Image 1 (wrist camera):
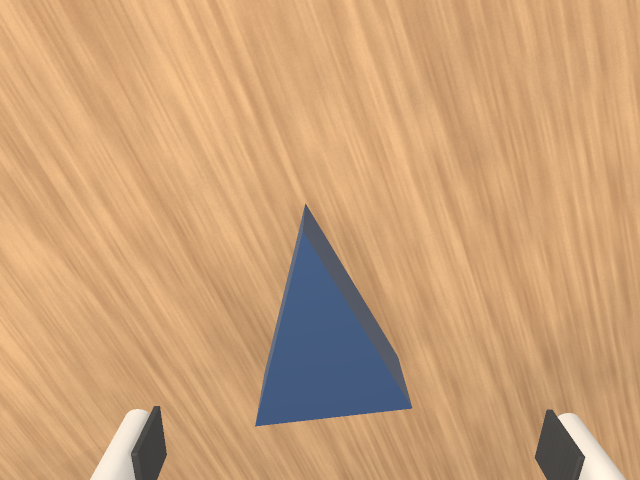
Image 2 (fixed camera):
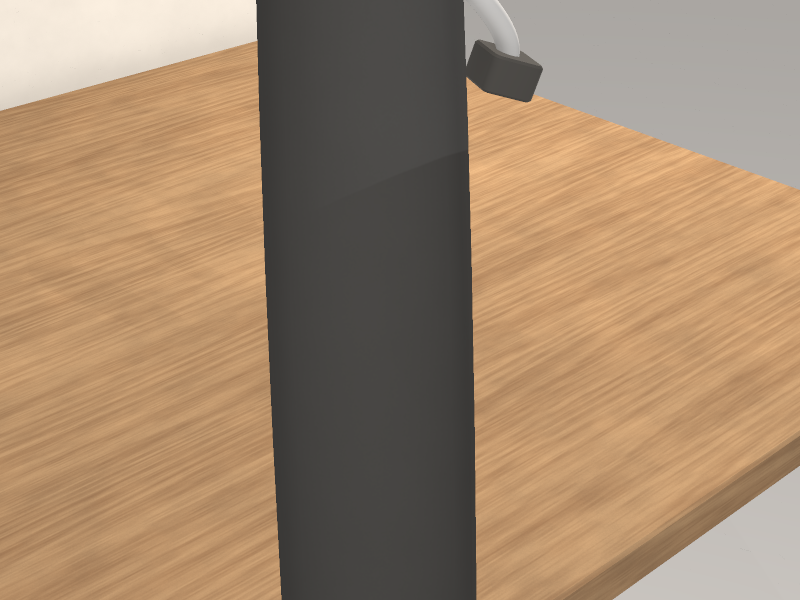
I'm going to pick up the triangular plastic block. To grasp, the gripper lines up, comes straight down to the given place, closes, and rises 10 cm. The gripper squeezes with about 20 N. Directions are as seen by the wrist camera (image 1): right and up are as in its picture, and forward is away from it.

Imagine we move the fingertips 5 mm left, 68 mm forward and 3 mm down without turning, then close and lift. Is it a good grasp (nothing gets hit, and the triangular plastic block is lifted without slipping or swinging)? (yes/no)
yes

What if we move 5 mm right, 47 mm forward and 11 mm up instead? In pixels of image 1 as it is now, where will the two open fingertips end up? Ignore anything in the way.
(225, 342) and (489, 345)

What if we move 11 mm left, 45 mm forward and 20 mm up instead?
(177, 319) and (445, 322)
